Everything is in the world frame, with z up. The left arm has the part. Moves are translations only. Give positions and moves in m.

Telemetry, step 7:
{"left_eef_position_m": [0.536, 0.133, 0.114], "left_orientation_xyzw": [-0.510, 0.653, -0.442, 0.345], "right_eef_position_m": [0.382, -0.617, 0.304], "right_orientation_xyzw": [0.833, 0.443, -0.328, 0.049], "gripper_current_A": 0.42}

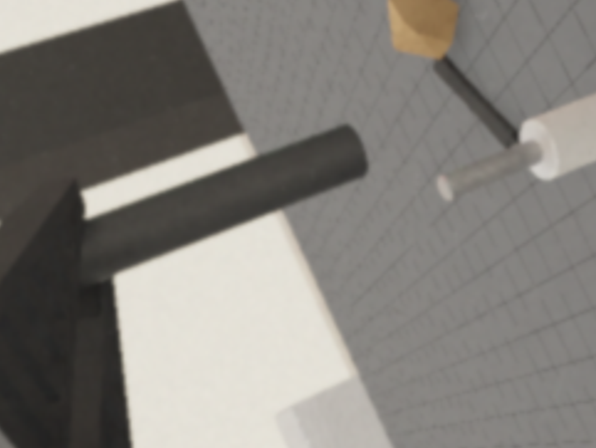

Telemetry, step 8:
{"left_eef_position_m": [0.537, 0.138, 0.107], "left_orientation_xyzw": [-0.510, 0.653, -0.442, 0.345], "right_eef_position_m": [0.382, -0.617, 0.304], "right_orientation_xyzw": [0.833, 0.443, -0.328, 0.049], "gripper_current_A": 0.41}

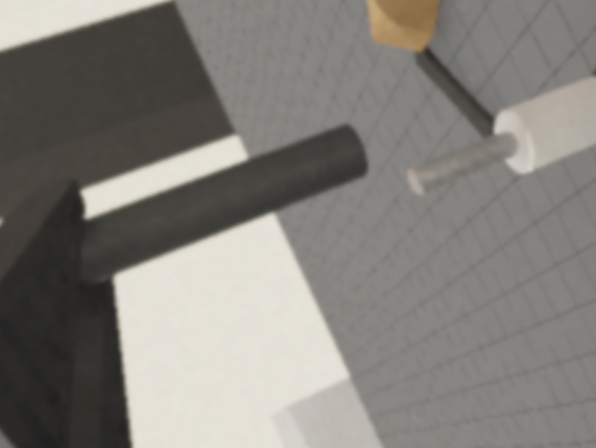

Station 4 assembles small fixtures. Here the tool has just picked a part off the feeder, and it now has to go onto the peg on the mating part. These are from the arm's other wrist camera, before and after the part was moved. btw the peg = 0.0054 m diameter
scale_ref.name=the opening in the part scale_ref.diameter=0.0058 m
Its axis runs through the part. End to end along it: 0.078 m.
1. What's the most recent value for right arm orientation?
[0.833, 0.443, -0.328, 0.049]
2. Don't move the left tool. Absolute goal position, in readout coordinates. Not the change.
[0.537, 0.138, 0.107]
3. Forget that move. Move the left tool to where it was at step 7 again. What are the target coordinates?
[0.536, 0.133, 0.114]
